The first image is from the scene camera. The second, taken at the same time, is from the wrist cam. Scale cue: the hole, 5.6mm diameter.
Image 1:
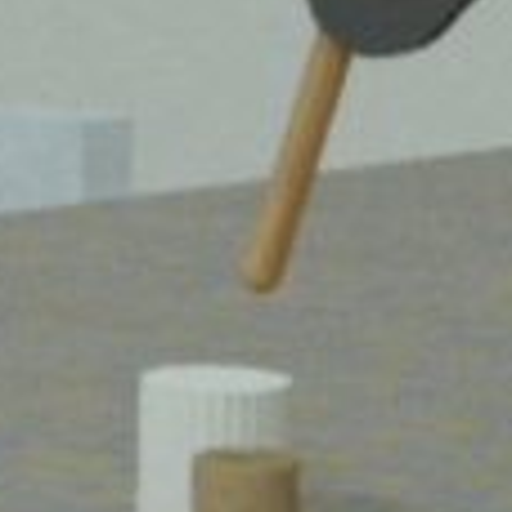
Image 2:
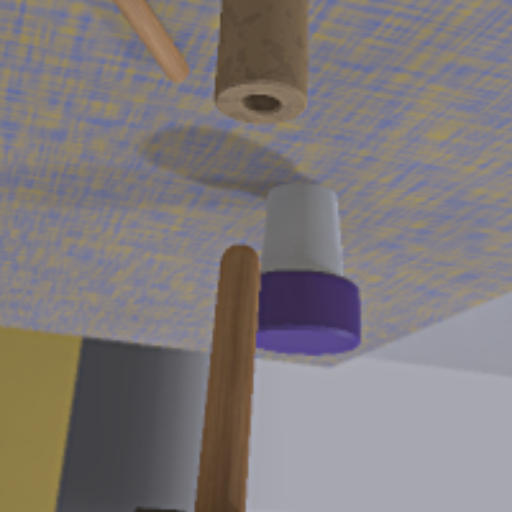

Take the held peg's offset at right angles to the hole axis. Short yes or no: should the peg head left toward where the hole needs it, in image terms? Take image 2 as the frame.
No
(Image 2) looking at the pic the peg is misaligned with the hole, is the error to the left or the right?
to the left
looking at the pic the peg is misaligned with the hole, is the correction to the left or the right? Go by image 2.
to the right
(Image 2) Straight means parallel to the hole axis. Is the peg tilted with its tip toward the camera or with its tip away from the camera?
It's tilted 16° with its tip away from the camera.
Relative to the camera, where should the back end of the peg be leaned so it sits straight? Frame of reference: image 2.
Away from the camera
